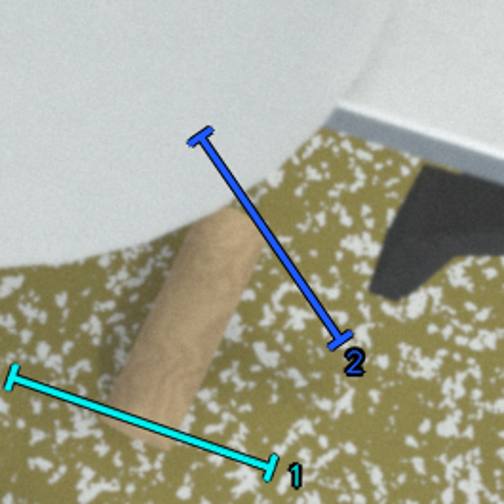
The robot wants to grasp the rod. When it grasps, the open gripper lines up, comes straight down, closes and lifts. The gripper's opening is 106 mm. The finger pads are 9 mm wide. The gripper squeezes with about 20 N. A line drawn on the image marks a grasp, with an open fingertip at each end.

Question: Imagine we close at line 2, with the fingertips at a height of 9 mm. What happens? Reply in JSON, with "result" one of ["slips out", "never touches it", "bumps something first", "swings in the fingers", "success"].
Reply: {"result": "slips out"}
